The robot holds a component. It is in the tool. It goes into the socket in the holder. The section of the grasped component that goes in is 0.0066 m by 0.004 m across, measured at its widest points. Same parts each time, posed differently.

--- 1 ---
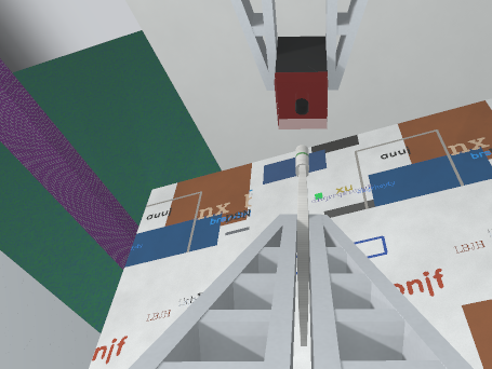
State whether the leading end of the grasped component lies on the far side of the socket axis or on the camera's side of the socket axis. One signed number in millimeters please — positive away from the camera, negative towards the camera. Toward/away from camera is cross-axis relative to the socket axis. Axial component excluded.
-4
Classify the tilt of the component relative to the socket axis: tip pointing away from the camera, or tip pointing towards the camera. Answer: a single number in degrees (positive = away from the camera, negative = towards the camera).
-2.5
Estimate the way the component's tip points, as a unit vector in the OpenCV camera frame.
[-0.03, -0.78, 0.62]

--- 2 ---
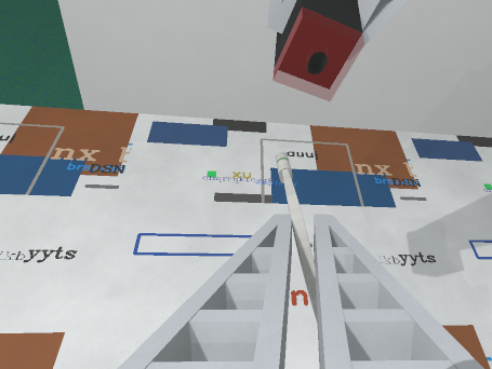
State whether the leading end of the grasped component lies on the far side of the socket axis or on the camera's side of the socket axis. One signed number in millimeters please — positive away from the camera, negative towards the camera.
29
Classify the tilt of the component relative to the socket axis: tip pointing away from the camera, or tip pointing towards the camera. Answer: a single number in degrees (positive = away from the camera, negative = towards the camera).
4.0
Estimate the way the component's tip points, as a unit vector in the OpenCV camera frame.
[-0.21, -0.71, 0.67]
